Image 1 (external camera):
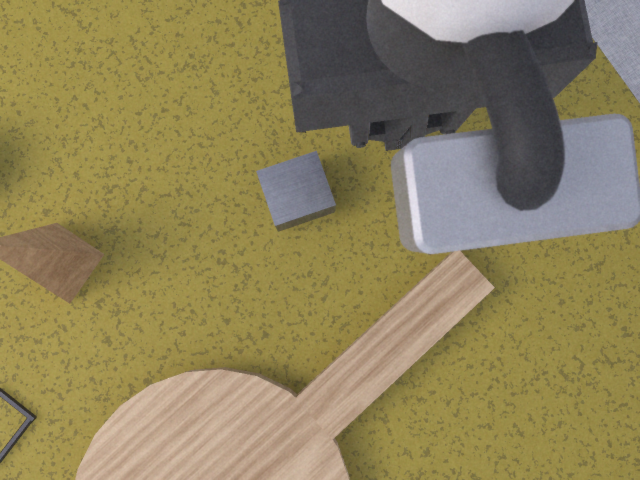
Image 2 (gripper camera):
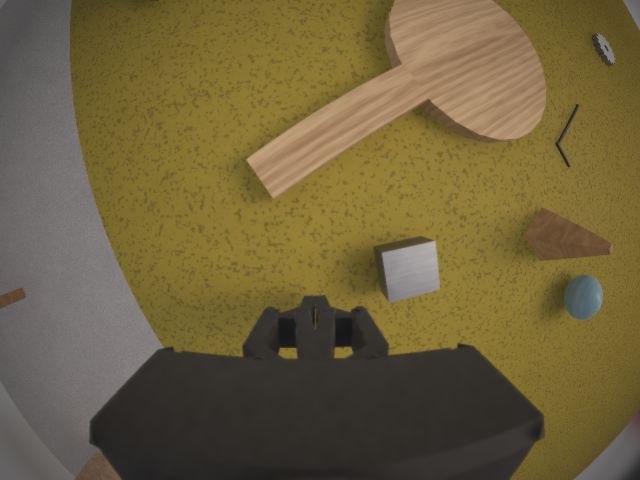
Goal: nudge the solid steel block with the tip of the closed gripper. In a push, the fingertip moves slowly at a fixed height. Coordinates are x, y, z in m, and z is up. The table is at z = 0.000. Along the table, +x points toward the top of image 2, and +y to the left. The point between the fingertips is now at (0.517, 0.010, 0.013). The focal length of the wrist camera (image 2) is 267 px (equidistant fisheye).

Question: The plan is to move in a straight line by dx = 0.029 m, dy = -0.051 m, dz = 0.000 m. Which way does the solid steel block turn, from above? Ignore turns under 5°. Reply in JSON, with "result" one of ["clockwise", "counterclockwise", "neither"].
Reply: {"result": "clockwise"}

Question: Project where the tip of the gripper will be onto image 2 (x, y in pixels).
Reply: (404, 257)

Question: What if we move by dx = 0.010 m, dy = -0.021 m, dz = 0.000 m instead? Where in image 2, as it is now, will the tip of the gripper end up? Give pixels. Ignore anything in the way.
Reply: (353, 291)

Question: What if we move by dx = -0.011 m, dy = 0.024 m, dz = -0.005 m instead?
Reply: (275, 321)

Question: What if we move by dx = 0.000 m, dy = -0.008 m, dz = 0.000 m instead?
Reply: (329, 308)
